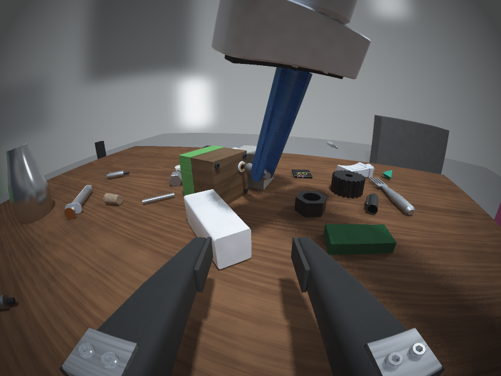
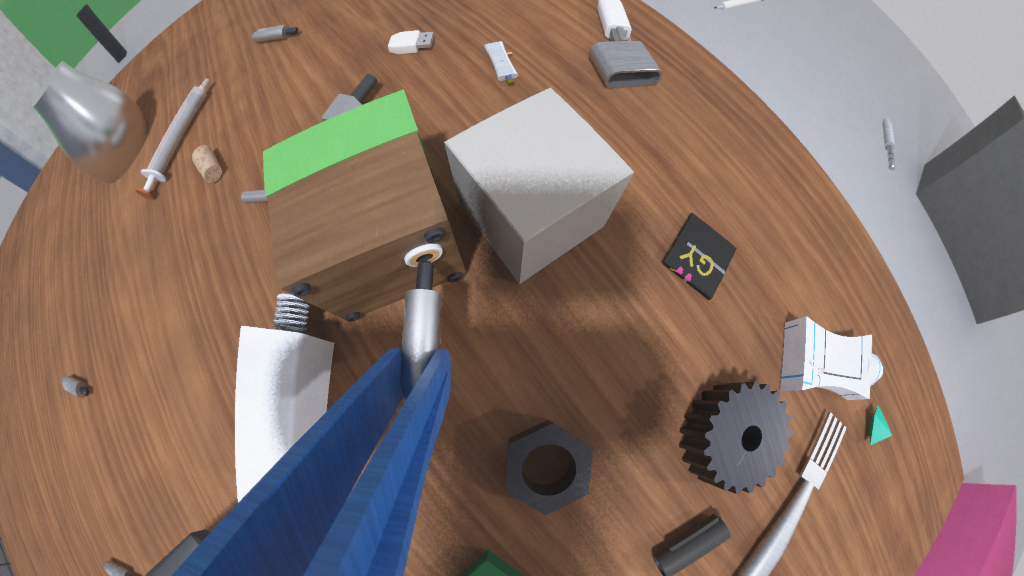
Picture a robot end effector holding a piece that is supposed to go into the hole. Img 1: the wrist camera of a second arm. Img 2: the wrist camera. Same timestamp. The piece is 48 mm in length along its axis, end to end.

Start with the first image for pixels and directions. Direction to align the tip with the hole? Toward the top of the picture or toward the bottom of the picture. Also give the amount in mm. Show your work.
Tip at x=244, y=166, hole at x=242, y=167
Gap along the axis ≈ 2.4 mm
Pushed straight in, it lands at x=242, y=165
Its miss has a component of 1.2 px toward the top of the picture
Scale that way ≈ 0.82 px/mm
Offset = 1.2 / 0.82 = 1.5 mm
Answer: 1.5 mm down
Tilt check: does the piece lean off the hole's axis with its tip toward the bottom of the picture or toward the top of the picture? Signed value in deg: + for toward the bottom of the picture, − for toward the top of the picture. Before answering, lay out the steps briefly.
Tip at x=244, y=166
30 mm back along its center line: x=258, y=172
If it were straight, that would be at x=265, y=170
The difference has a component of 3.1 px toward the bottom of the picture
At about 0.9 px/mm, that's 3.1 / 0.9 = 3.4 mm
Its back end leans asin(3.4 / 30) = 7° that way, so its tip points toward the top of the picture
Answer: -7
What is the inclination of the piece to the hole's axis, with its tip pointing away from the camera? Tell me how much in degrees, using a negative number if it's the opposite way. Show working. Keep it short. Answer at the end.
If it were straight, the piece would be seen about 54° from end-on
It's seen about 34° from end-on
Its back end leans 54 - 34 = 20° nearer to the camera, so its tip points further from the camera
Answer: 20
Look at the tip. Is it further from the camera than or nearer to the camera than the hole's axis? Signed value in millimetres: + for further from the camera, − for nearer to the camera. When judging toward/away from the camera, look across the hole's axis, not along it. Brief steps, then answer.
The first image: tip at x=244, y=166, hole at x=242, y=167
The second image: tip at x=426, y=262, hole at x=424, y=258
Let g be the gap along the axis, d the offset away from the first image's camera, and s the offset downward in the first image
s ≈ -1.5 mm
In the first image it looks 1.7 mm out along the axis: 0.81 g + 0.59 d = 1.7
In the second image it looks 0.0 mm across the axis (right is positive): 0.96 d - 0.28 s = 0.0
Solving: g = 2.4 mm, d = -0.4 mm
Answer: -0.4
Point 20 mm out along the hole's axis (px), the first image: x=255, y=169
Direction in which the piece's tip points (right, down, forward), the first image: [-0.55, -0.30, 0.78]
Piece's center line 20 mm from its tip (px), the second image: x=422, y=321
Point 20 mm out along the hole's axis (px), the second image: x=443, y=311
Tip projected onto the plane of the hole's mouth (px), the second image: x=423, y=256
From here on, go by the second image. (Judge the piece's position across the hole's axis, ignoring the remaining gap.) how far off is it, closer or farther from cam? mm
closer, 1.6 mm
